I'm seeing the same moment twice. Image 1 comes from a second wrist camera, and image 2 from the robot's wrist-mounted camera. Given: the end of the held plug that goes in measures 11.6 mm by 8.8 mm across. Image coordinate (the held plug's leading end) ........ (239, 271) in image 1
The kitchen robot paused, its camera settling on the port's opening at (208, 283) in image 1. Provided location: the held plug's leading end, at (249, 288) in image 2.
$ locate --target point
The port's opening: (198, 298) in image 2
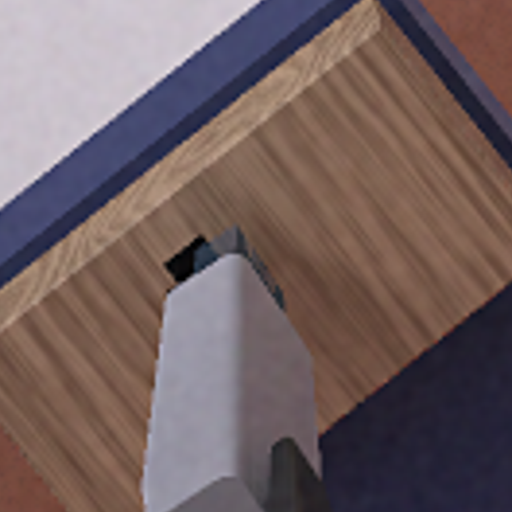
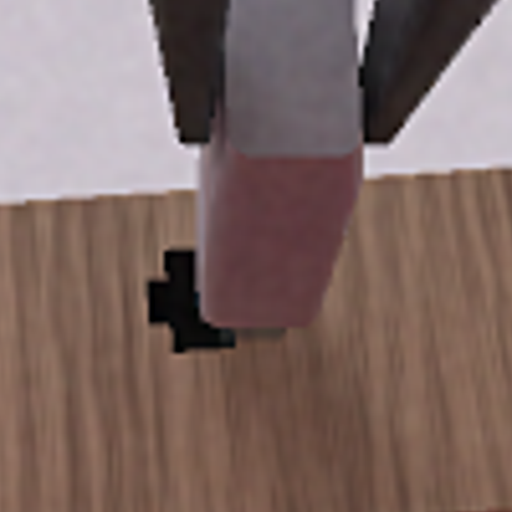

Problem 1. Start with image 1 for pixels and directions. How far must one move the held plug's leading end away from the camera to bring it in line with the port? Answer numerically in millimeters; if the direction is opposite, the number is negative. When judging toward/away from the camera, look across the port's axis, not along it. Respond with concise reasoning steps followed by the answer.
Image 1: leading end at (239, 271), port at (208, 283)
Image 2: leading end at (249, 288), port at (198, 298)
Let g be the gap along the axis, d the offset away from image 1's camera, and s the offset to the right in image 1
s ≈ 4.1 mm
In image 1 it looks -1.8 mm out along the axis: 0.42 g + 0.91 d - 0.02 s = -1.8
In image 2 it looks 1.7 mm out along the axis: 0.33 g - 0.82 d - 0.46 s = 1.7
Solving: g = 2.9 mm, d = -3.2 mm
So: 3.2
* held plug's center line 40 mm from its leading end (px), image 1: (236, 455)
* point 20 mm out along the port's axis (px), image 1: (202, 358)
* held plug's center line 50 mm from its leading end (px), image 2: (285, 98)
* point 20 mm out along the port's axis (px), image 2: (207, 231)
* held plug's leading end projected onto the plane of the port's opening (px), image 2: (247, 298)
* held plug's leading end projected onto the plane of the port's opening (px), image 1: (240, 261)
